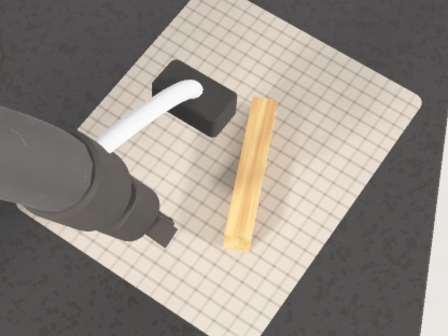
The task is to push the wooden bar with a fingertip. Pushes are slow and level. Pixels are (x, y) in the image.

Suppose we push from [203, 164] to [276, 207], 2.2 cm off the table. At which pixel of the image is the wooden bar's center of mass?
[250, 172]

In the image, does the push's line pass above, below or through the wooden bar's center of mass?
Below it

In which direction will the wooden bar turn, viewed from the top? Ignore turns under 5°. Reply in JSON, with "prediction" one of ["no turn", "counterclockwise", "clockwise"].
{"prediction": "counterclockwise"}
